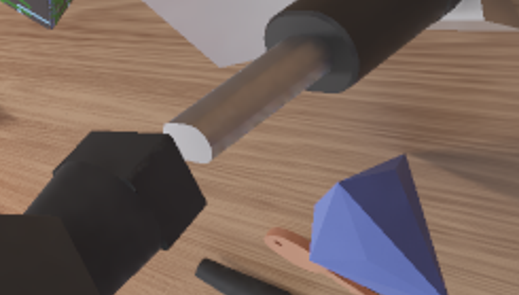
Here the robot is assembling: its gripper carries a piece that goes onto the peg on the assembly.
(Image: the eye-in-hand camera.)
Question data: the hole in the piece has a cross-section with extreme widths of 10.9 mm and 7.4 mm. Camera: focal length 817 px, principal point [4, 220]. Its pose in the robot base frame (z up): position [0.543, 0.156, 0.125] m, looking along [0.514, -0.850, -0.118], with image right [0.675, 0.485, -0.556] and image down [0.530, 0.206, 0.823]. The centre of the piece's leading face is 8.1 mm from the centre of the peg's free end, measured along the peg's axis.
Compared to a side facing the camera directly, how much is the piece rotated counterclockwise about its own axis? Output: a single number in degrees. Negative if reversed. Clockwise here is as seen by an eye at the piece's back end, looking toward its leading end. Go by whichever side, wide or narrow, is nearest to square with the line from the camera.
-34
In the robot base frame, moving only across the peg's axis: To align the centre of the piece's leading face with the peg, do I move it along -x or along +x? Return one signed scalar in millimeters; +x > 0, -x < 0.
+1
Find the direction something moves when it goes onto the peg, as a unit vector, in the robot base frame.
[0.39, 0.00, -0.92]
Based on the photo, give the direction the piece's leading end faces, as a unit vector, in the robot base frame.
[0.26, -0.12, -0.96]
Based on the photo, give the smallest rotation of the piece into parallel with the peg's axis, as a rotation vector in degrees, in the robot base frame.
[6, -8, 3]
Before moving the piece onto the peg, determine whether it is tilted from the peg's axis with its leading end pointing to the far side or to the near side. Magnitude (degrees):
2 degrees to the far side
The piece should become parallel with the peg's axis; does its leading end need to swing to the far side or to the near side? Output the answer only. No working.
near side
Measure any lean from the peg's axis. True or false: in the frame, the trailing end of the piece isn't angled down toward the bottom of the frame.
False
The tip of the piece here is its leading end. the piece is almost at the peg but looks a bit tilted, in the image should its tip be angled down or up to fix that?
its tip should be angled down.
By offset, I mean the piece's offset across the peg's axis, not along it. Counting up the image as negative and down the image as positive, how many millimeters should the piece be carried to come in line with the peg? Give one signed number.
+1 mm
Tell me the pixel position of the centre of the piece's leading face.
[148, 165]
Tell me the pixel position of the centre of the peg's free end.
[186, 142]
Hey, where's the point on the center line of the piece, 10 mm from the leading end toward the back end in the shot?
[105, 212]
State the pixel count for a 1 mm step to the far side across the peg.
3.6
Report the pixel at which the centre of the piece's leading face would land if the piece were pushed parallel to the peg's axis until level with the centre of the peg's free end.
[188, 136]
